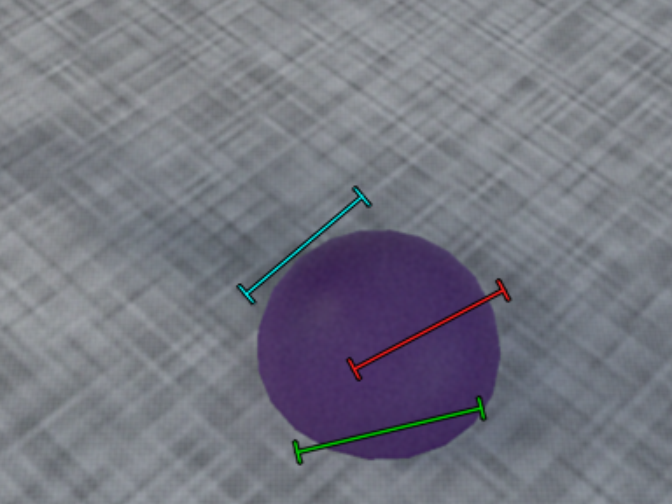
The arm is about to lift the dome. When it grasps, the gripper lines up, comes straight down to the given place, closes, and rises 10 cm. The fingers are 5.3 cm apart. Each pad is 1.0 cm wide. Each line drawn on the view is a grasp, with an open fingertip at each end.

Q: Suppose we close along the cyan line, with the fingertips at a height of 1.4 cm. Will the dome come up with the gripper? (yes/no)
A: no
